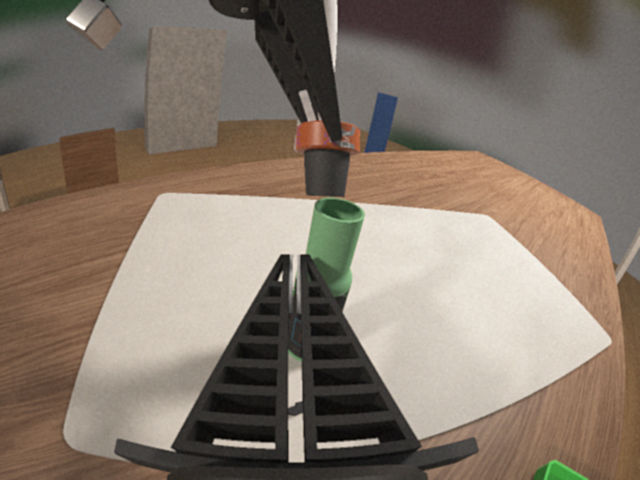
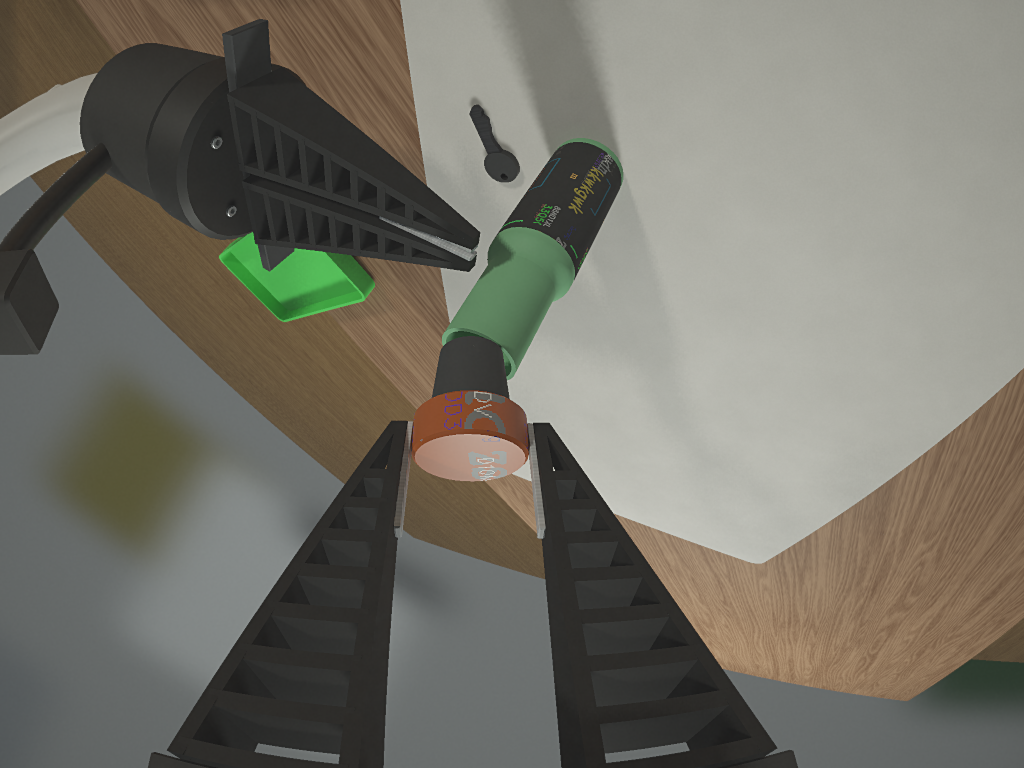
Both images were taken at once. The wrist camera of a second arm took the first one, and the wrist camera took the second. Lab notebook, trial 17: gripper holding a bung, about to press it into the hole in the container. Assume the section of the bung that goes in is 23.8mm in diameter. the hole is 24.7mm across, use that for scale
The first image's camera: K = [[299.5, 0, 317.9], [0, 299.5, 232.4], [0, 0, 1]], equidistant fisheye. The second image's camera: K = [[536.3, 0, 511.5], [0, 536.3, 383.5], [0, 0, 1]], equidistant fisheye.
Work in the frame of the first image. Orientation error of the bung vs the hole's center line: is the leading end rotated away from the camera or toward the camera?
Toward

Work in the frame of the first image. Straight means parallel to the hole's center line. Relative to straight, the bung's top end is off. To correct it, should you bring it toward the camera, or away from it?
toward

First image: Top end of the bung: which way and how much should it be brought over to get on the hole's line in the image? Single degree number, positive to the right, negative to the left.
9°

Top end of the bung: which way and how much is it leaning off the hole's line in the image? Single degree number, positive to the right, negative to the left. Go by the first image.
-9°

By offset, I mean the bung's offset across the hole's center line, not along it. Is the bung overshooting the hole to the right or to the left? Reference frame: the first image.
left

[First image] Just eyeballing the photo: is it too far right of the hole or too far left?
It's too far left.

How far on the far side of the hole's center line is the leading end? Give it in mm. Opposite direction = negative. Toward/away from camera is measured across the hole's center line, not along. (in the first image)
-1.7

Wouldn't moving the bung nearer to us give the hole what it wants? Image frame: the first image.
No
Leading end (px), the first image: (325, 196)
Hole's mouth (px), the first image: (339, 209)
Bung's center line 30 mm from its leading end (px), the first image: (327, 139)
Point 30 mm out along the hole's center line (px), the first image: (351, 155)
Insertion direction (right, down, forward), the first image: [-0.17, 0.84, 0.51]
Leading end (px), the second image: (471, 355)
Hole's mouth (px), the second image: (478, 355)
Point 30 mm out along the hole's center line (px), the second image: (436, 428)
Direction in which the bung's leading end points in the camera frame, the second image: [-0.03, -0.84, 0.55]
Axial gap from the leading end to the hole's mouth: 6.2 mm
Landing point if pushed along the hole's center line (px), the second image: (479, 341)
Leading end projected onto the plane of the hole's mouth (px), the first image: (323, 206)
